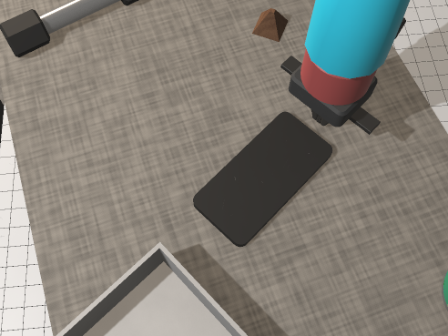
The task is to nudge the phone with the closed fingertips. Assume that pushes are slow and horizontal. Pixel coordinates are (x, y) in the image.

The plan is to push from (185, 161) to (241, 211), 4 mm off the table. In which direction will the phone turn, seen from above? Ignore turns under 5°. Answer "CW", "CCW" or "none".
CCW
